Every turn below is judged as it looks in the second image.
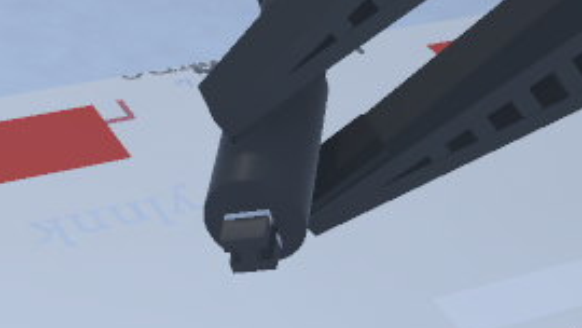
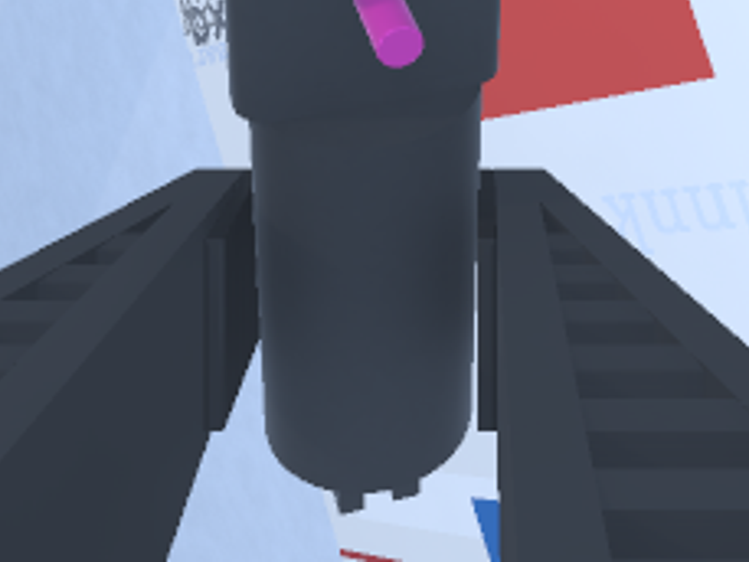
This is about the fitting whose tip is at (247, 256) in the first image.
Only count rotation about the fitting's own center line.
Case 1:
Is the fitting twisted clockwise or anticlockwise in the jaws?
Anticlockwise
